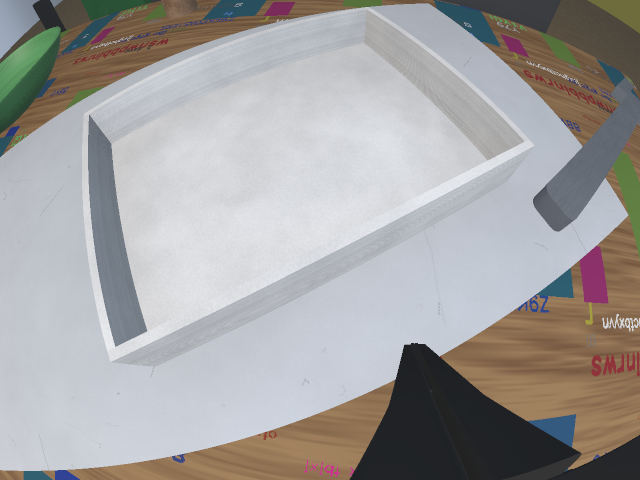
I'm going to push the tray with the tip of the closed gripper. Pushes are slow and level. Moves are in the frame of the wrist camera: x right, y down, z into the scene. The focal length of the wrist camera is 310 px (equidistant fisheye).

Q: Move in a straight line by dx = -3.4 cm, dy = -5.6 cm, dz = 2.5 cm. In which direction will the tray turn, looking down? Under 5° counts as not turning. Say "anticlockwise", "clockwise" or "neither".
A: neither

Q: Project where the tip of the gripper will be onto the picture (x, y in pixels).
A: (319, 201)
